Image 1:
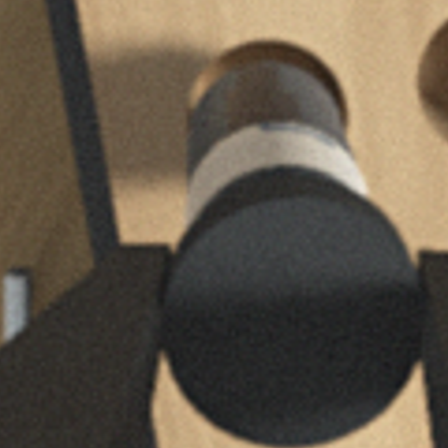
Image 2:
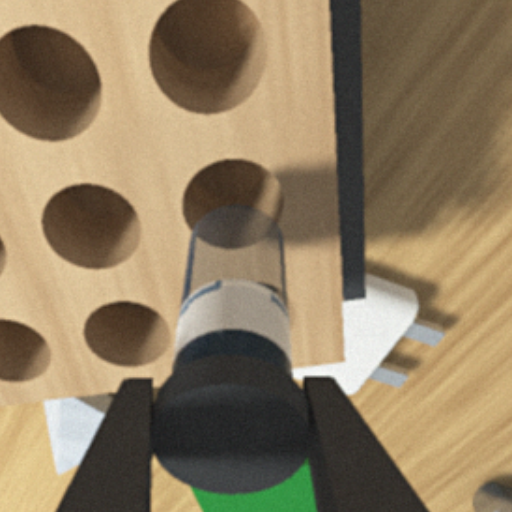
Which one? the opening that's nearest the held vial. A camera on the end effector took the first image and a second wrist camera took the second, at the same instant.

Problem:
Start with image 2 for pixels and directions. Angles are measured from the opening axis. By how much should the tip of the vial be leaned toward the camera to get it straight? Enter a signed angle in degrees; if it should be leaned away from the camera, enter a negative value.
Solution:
3°
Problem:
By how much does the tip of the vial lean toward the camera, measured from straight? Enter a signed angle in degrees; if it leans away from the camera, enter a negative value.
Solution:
-3°
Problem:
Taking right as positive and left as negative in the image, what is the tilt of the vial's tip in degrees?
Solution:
3°
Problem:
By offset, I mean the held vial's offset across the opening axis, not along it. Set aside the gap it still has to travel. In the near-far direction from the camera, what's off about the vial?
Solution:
It's too far from the camera.
